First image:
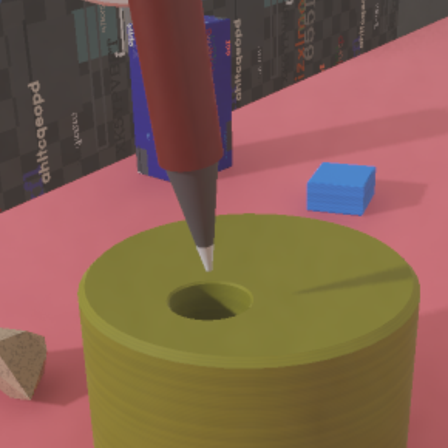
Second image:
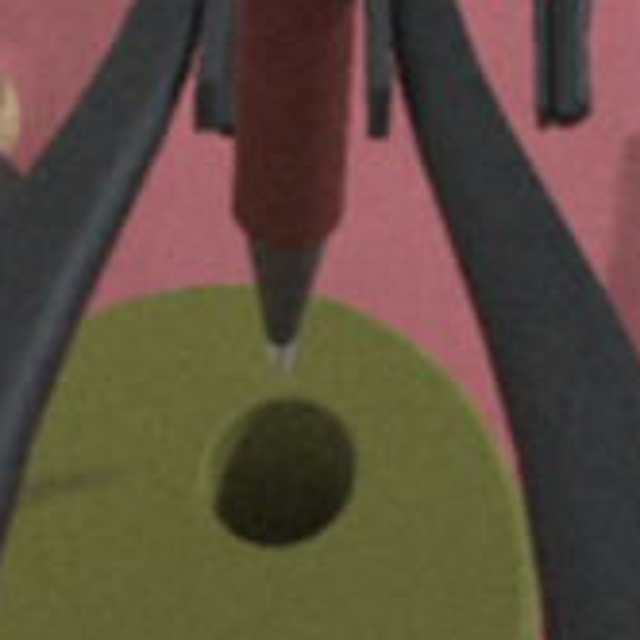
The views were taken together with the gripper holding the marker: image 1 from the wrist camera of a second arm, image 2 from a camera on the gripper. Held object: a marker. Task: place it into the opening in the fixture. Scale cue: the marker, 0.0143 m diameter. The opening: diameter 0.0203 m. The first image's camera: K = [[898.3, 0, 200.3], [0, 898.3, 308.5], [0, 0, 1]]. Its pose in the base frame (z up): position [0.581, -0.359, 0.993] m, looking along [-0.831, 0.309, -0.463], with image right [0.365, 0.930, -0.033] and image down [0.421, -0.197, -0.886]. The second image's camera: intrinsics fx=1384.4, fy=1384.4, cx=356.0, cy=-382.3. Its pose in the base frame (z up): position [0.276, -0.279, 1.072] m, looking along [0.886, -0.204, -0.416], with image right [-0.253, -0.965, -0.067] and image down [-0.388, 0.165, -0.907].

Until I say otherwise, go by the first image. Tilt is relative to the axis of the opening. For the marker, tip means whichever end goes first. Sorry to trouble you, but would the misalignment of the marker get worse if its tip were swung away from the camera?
Yes

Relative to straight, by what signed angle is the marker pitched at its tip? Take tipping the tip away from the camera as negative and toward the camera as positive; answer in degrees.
-5.2°
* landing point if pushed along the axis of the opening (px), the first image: (210, 310)
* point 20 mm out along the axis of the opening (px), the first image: (207, 223)

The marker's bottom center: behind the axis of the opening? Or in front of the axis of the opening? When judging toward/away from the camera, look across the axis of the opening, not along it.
in front

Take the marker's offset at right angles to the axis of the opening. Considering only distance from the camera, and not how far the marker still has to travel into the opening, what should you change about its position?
Move it farther from the camera
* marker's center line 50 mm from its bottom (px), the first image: (174, 60)
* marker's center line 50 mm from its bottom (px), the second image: (294, 67)
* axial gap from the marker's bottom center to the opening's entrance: 10.7 mm
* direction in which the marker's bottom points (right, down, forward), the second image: [-0.06, 0.94, 0.35]
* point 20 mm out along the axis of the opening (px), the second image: (266, 365)
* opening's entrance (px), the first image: (209, 299)
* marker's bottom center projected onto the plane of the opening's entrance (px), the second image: (286, 427)
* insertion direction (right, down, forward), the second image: [0.07, 0.91, 0.42]
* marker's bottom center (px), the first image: (209, 269)

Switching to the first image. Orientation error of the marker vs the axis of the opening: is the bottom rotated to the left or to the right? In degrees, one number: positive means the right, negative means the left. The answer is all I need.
6.5

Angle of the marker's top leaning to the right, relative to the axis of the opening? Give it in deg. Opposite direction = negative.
-6.5
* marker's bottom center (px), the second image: (279, 374)
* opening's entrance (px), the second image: (280, 467)

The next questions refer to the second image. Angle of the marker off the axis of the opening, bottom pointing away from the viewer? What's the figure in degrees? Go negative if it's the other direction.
-3.2

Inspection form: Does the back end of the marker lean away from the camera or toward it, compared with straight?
The back end leans 3.2° away from the camera.
